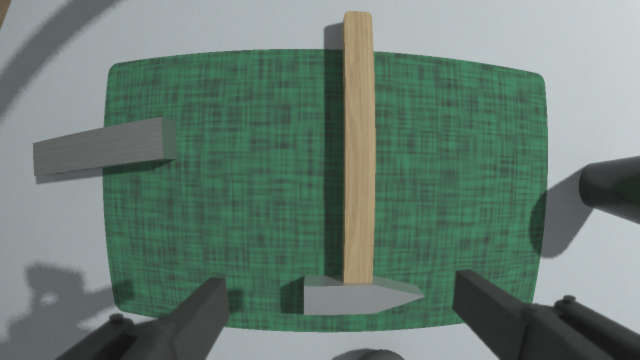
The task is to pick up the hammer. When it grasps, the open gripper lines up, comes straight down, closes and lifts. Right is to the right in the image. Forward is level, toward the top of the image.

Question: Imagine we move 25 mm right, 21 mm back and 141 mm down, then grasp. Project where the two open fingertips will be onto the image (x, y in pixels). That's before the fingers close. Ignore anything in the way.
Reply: (302, 254) and (412, 250)

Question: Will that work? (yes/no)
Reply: yes
